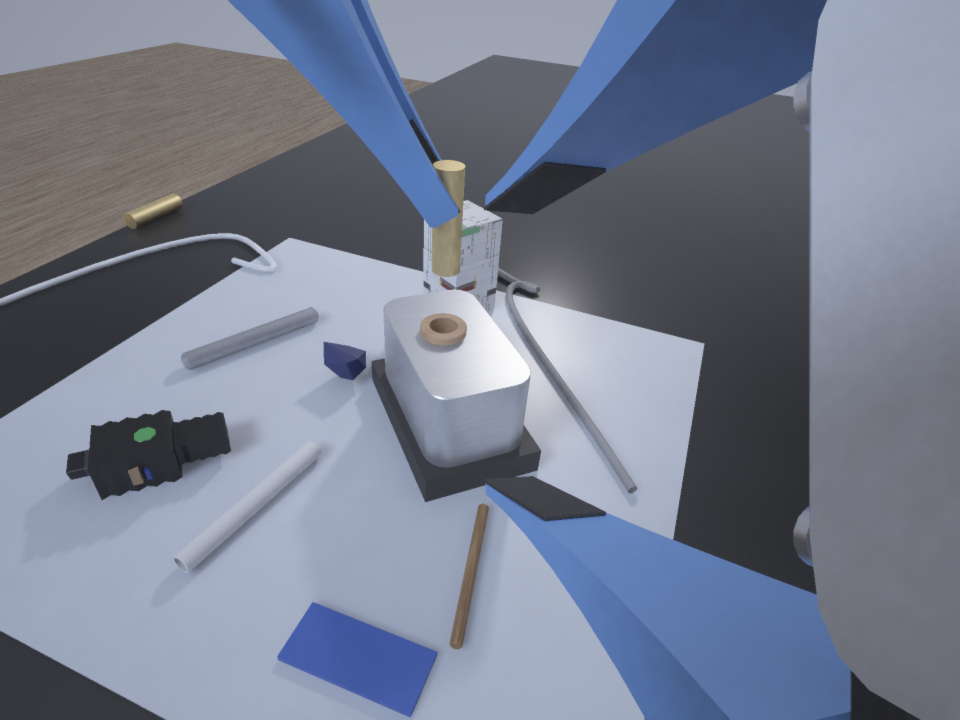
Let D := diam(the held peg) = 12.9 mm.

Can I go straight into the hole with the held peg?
Yes. It's lined up and straight, so push it straight in.
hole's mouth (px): [443, 325]
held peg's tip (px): [445, 270]
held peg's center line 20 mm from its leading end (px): [447, 228]
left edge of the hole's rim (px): [429, 324]
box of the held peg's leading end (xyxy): [431, 263, 460, 277]
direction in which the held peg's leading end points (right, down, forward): [-0.06, 0.80, 0.59]
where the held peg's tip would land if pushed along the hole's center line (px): [443, 325]
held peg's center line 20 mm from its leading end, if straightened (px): [447, 228]
